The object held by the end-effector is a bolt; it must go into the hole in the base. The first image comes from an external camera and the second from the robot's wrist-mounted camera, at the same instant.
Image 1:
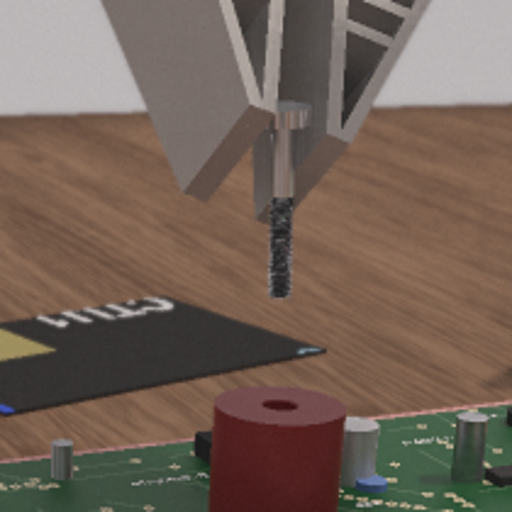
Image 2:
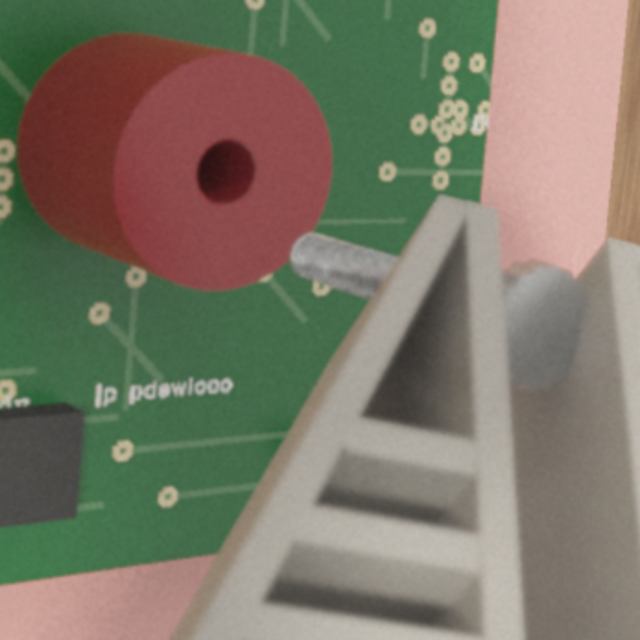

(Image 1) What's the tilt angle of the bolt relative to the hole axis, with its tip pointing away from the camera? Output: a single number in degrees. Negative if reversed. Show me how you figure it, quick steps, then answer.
Tip at (279, 296)
20 mm back along its center line: (283, 134)
If it were straight, that would be at (290, 133)
The difference has a component of 0.7 px toward the camera
At about 1.37 px/mm, that's 0.7 / 1.37 = 0.5 mm
Its tail end leans asin(0.5 / 20) = 1° that way, so its tip points away from the camera
Answer: +1
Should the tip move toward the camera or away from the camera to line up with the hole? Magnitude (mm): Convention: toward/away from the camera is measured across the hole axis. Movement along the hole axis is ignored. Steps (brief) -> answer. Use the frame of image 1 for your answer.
Image 1: tip at (279, 296), hole at (280, 405)
Image 2: tip at (309, 255), hole at (227, 172)
Let g be the gap along the axis, d the offset away from image 1's camera, and s the offset to the right in image 1
s ≈ -1.1 mm
In image 1 it looks 13.5 mm out along the axis: 0.96 g + 0.29 d = 13.5
In image 2 it looks 3.6 mm across the axis (down is positive): 0.96 d - 0.29 s = 3.6
Solving: g = 13.0 mm, d = 3.4 mm
Answer: 3.4 mm toward
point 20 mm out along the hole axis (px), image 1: (291, 247)
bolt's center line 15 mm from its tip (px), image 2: (452, 299)
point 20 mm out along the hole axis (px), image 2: (384, 218)
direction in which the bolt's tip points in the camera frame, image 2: [-0.71, -0.13, 0.69]
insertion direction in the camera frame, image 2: [-0.67, -0.13, 0.73]
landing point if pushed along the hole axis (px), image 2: (211, 222)
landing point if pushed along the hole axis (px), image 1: (272, 396)
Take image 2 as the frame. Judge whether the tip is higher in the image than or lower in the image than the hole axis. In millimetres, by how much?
3.6 mm lower
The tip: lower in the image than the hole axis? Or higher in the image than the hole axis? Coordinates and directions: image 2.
lower
